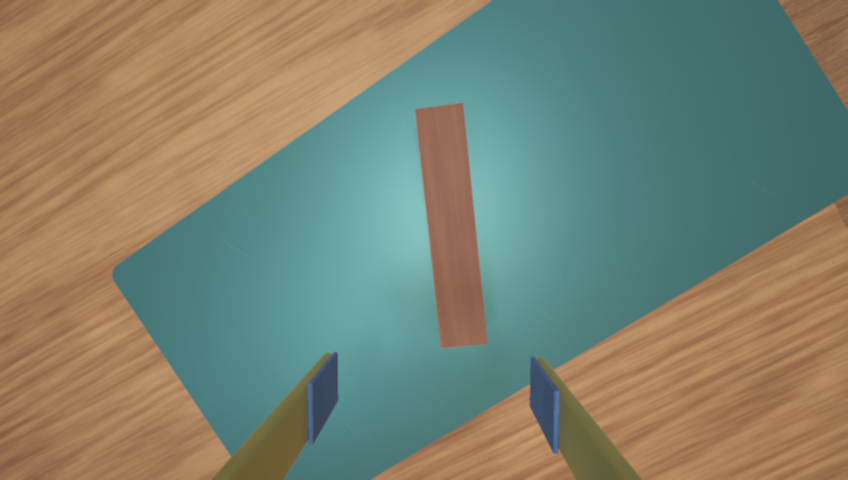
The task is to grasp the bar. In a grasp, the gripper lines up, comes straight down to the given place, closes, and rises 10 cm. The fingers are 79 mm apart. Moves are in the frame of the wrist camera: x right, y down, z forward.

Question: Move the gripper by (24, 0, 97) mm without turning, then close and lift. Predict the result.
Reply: It's held firmly, and lifts cleanly.
